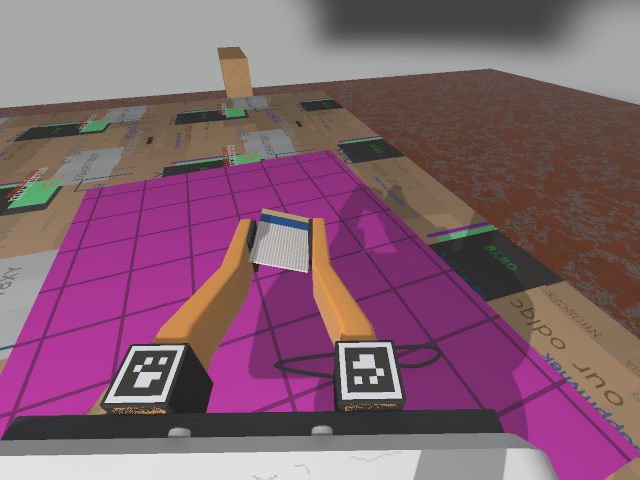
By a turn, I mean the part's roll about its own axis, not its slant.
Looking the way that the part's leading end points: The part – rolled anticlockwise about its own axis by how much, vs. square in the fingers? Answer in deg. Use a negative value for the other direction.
-15

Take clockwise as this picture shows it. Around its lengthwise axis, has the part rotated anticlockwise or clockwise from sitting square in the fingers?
clockwise
